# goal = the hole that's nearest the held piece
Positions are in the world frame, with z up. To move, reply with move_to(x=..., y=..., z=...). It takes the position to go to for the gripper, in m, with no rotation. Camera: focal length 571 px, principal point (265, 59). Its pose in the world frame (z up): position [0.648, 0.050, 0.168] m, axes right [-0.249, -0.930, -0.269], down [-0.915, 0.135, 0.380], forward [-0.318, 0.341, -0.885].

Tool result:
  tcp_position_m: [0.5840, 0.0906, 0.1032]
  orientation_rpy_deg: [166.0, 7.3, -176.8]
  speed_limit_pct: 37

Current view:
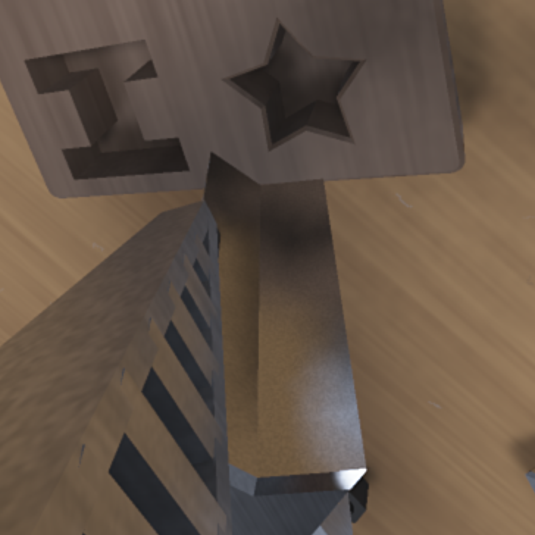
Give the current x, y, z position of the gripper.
[0.5840, 0.0906, 0.1032]
